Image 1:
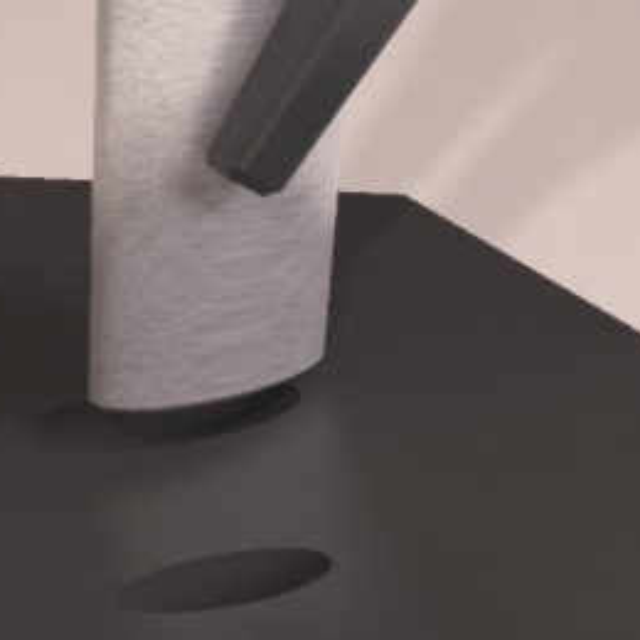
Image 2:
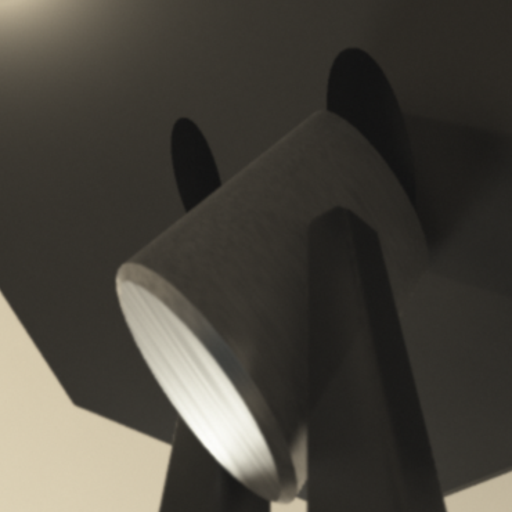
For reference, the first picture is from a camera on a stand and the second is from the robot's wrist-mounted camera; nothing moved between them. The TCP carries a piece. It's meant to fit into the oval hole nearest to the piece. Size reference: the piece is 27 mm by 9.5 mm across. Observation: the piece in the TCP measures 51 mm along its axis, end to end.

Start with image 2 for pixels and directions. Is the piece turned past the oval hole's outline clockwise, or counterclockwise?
counterclockwise
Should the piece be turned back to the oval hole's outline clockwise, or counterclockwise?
clockwise
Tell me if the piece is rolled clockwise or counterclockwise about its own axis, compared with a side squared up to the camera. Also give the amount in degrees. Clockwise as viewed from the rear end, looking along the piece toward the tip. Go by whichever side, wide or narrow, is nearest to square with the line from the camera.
clockwise, 20 deg
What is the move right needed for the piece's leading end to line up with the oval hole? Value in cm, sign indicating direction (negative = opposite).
-0.13
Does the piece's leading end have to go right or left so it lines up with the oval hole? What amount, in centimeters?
left, 0.13 cm
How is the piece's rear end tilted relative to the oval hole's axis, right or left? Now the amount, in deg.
right, 3 deg
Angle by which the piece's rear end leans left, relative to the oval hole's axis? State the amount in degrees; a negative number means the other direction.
-3
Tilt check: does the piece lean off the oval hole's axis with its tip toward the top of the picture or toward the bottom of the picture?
up
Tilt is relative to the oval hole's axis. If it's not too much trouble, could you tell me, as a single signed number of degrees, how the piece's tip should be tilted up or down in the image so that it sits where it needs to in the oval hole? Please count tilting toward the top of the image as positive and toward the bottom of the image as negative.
-7°
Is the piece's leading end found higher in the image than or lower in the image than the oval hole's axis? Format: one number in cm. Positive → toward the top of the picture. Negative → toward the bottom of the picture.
-0.50
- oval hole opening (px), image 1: [160, 414]
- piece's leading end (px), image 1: [209, 383]
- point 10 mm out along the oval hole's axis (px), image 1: [152, 329]
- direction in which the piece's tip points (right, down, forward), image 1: [-0.12, 0.80, 0.58]
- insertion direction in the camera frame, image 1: [-0.01, 0.77, 0.63]
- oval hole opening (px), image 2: [370, 151]
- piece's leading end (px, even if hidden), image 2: [371, 191]
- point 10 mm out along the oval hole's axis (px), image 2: [344, 166]
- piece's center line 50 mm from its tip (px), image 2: [207, 386]
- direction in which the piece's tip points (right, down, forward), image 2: [0.40, -0.39, 0.83]
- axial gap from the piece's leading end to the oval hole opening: 0.28 cm
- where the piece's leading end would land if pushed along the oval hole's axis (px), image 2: [378, 186]
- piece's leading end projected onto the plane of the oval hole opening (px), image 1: [211, 406]
